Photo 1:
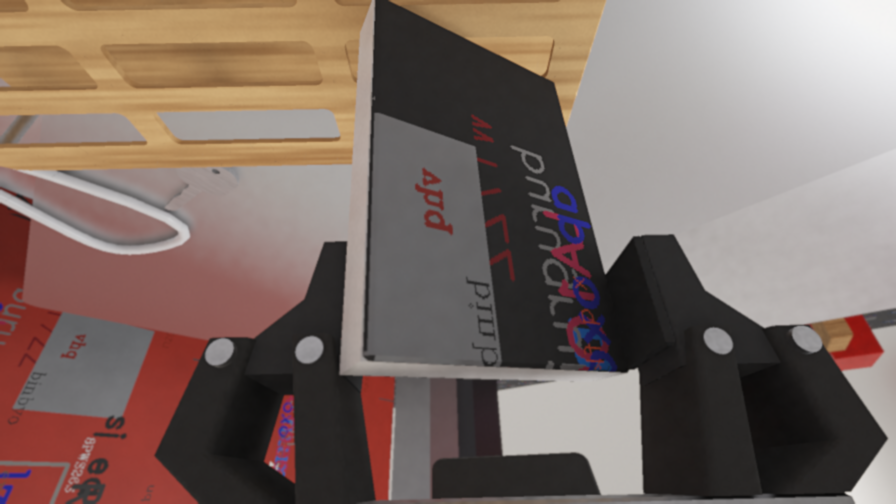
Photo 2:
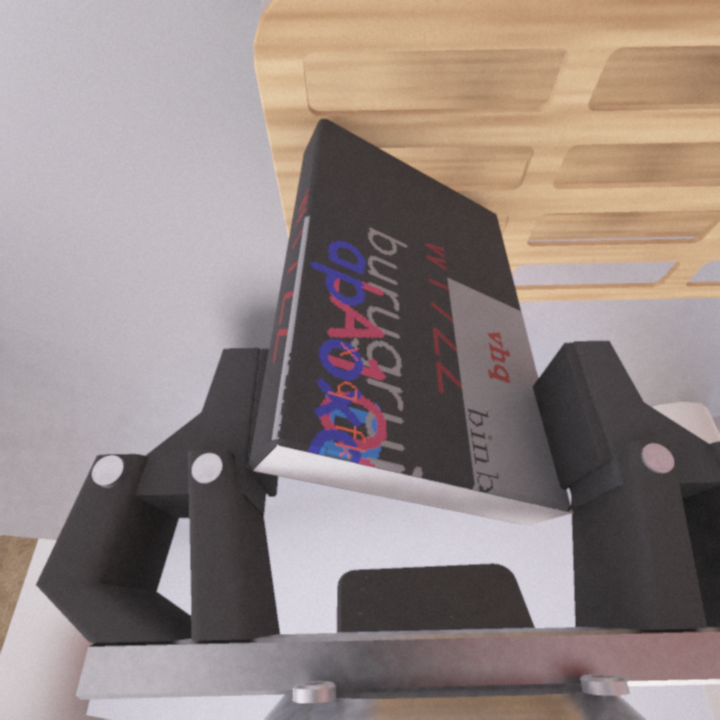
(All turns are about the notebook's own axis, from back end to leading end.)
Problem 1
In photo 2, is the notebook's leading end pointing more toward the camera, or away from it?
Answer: Away

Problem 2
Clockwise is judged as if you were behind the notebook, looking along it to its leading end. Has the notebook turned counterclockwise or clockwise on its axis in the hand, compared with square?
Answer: Clockwise

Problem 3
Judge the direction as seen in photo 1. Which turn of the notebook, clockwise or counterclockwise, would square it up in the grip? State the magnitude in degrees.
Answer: Counterclockwise, 29°

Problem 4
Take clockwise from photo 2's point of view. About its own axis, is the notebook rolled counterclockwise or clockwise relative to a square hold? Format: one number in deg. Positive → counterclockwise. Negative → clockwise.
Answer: -29

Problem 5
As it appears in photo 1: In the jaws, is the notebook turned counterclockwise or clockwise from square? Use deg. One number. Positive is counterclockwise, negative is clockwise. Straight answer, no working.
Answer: -29
